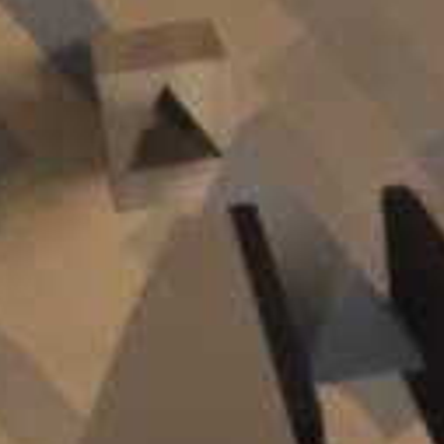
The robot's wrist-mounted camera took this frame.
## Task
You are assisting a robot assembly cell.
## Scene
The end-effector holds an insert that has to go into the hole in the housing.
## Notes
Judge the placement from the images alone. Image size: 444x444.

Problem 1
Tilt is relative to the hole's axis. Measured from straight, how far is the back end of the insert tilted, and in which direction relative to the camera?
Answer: 8°, toward the camera
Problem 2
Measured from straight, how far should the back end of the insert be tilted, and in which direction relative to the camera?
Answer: 8°, away from the camera
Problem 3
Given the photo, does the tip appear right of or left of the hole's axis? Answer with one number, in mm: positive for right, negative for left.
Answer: 6
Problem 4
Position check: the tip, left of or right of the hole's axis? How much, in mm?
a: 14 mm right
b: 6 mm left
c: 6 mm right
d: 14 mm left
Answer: c
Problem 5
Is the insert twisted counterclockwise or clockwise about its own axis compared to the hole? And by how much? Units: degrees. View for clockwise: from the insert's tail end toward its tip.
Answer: 1° clockwise
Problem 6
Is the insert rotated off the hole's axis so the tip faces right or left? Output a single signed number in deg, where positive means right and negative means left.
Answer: -5
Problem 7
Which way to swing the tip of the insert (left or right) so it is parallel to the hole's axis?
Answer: right
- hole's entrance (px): [171, 137]
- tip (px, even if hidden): [242, 181]
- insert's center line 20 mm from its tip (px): [285, 239]
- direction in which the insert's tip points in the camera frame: [-0.13, -0.08, 0.99]
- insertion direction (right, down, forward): [-0.10, -0.23, 0.97]
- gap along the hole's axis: 15 mm
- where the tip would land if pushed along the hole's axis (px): [221, 129]
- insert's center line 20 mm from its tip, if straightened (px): [278, 271]
